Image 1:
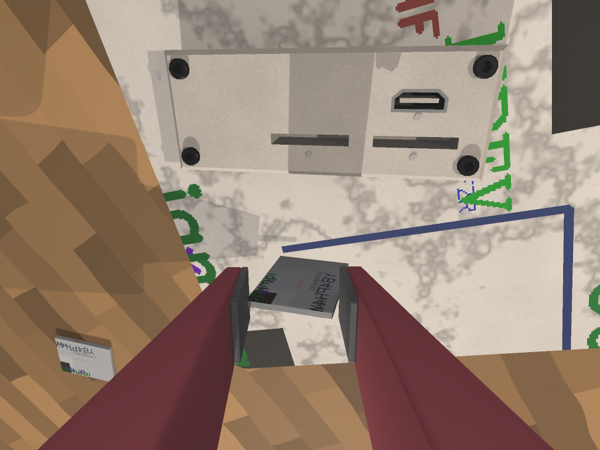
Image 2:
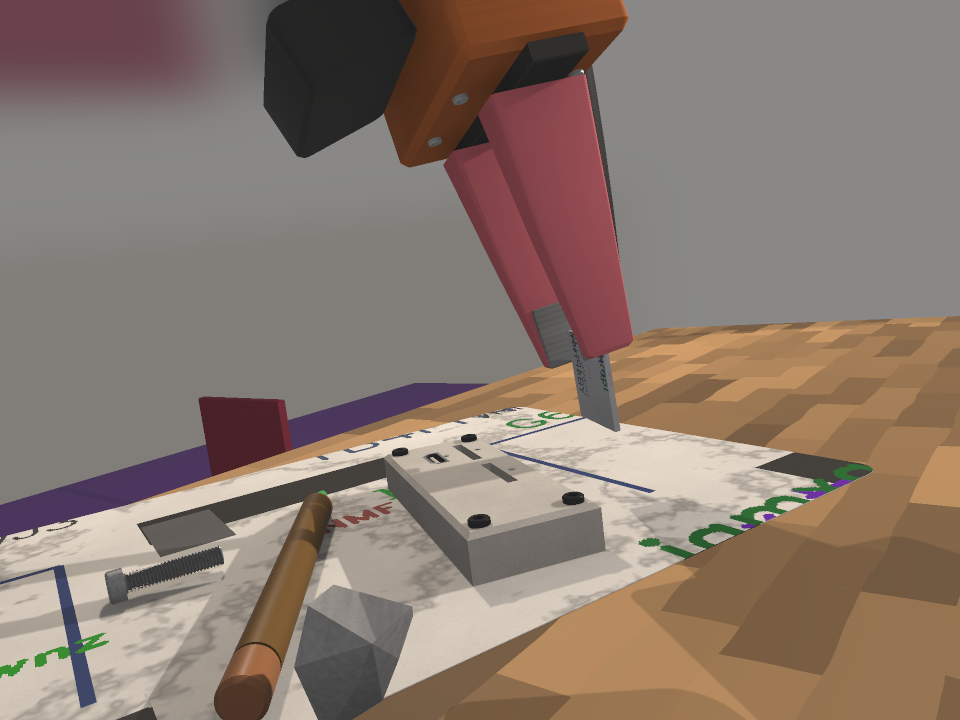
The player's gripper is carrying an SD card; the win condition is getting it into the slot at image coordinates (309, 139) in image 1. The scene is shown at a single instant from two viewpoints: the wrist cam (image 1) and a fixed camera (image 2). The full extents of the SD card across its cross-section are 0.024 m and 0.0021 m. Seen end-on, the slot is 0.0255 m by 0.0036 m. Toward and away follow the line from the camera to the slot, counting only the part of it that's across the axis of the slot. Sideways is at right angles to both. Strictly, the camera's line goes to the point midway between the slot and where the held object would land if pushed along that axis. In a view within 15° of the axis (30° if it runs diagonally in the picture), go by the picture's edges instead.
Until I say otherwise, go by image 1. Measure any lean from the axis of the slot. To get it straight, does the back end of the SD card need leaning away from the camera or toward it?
Away from the camera

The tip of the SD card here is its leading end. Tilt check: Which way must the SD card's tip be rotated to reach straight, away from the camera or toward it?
The tip must be rotated 4° toward the camera.

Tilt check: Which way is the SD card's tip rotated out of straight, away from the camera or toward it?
The tip is rotated 4° away from the camera.

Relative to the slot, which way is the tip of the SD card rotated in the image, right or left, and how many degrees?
Right, 6 degrees

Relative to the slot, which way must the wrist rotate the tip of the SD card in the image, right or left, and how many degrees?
Left, 6 degrees

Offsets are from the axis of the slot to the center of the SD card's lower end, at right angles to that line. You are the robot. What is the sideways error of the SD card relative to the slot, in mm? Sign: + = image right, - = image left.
+17.3 mm

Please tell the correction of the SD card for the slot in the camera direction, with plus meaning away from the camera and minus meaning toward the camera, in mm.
-36.5 mm

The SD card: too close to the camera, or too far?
Too far
